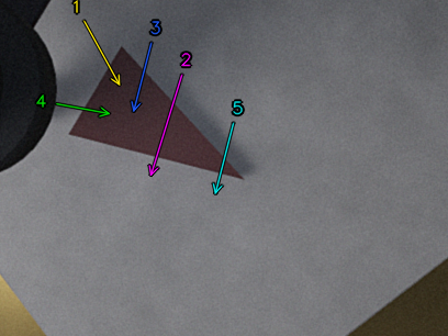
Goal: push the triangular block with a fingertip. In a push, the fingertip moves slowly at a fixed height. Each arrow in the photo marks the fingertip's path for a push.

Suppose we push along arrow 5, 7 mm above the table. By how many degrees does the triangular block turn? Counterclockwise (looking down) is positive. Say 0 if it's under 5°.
-24
